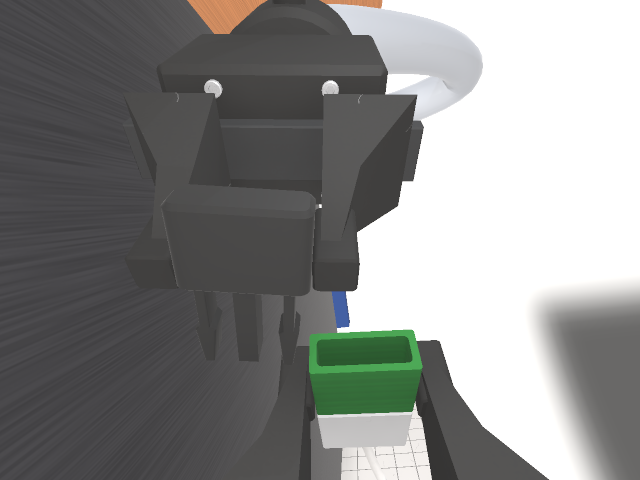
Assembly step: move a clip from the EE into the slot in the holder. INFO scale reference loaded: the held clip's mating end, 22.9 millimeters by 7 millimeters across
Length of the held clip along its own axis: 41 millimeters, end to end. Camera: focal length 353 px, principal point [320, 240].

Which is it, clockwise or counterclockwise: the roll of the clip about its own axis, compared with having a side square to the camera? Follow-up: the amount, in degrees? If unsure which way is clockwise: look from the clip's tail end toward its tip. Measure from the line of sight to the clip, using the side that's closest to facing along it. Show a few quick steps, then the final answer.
Across its tip, its midline runs from [209, 348] to [294, 352]
Square to the camera, that would run from [207, 356] to [293, 345]
So it's rolled about 13° clockwise
Answer: 13° clockwise

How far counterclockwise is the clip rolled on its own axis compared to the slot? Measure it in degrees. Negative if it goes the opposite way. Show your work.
Across its tip, its midline runs from [209, 348] to [294, 352]
Matched to the slot, that would run from [208, 348] to [294, 352]
So it's rolled about 1° clockwise
Answer: -1

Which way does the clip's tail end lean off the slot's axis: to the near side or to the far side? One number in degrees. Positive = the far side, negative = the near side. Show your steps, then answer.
Tip at [251, 350]
30 mm back along its center line: [244, 248]
If it were straight, that would be at [219, 262]
The difference has a component of 11.7 px to the far side
At about 3.46 px/mm, that's 11.7 / 3.46 = 3.4 mm
Its tail end leans asin(3.4 / 30) = 7° that way, so its tip points to the near side
Answer: 7

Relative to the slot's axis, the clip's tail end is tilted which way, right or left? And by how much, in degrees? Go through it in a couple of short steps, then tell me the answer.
Tip at [251, 350]
30 mm back along its center line: [244, 248]
If it were straight, that would be at [219, 262]
The difference has a component of 24.8 px right
At about 5.28 px/mm, that's 24.8 / 5.28 = 4.7 mm
Its tail end leans asin(4.7 / 30) = 9° that way, so its tip points left
Answer: 9° right

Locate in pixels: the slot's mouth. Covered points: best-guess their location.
[363, 350]

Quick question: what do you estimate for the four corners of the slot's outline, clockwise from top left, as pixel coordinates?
[316, 339], [407, 335], [413, 362], [316, 366]

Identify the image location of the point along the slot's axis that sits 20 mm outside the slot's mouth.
[363, 298]

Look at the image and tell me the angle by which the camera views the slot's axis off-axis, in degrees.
32

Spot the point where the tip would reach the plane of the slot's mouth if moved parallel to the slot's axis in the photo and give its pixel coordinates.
[254, 359]
